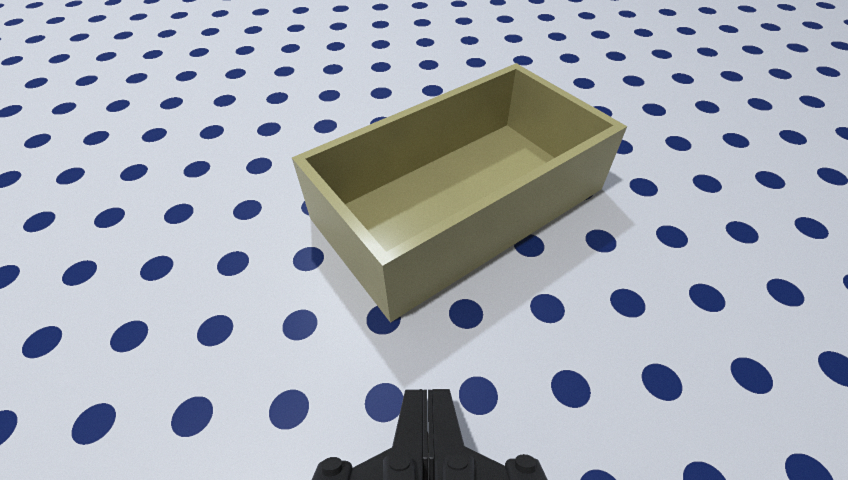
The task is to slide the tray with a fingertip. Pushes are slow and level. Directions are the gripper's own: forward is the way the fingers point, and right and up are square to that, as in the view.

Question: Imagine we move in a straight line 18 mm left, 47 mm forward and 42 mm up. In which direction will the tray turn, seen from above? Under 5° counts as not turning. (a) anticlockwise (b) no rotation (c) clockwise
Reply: c

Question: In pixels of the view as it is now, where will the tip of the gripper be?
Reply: (381, 251)
